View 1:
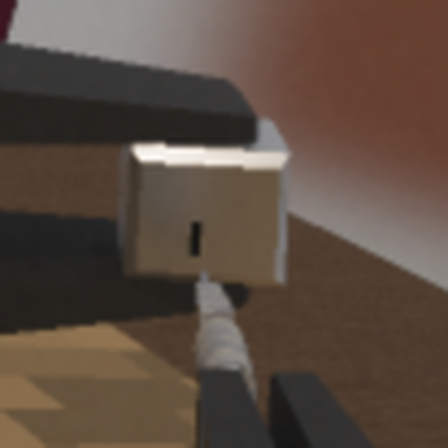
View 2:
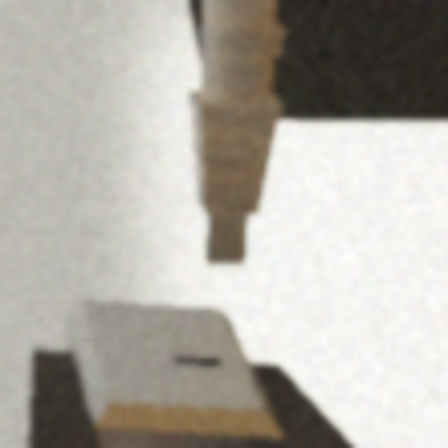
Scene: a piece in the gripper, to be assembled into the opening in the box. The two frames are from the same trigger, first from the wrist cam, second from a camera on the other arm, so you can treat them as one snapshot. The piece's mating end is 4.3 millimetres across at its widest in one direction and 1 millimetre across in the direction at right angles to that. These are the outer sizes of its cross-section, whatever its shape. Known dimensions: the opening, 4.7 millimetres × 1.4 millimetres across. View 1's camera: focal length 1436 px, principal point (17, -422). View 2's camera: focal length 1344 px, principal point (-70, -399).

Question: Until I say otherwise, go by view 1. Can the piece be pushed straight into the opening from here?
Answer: Not yet. Roll the piece 7° clockwise, as seen from its rear end. Shift the piece 0.08 cm right and 0.21 cm to the near side. Then push it straight in.
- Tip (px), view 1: (204, 286)
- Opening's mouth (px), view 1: (195, 238)
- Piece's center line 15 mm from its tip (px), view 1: (217, 340)
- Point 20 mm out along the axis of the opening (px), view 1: (215, 303)
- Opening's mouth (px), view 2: (197, 361)
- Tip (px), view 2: (224, 264)
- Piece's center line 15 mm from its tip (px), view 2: (233, 118)
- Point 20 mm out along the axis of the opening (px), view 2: (208, 165)
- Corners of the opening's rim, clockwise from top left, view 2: (173, 356), (219, 359), (222, 366), (175, 363)
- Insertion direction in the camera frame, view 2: [-0.06, 1.00, -0.01]
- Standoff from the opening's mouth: 1.00 cm
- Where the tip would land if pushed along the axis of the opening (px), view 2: (219, 362)
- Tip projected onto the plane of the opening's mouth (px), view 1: (194, 255)
